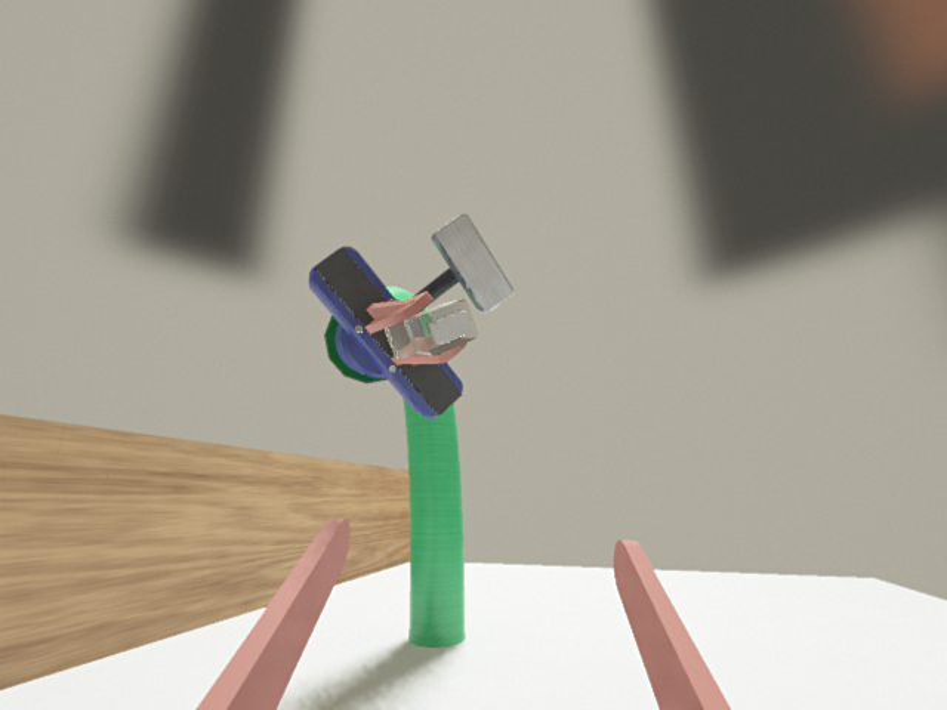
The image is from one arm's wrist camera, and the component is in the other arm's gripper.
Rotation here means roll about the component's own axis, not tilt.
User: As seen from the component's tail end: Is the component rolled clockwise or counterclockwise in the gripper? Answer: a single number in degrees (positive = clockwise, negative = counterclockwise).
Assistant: -18

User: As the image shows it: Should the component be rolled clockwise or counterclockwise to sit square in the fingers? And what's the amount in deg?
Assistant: Counterclockwise, 18°

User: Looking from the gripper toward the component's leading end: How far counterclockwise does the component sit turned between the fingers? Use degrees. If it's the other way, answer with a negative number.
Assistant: 18

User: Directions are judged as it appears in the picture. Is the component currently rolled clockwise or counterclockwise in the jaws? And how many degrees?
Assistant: Clockwise, 18°
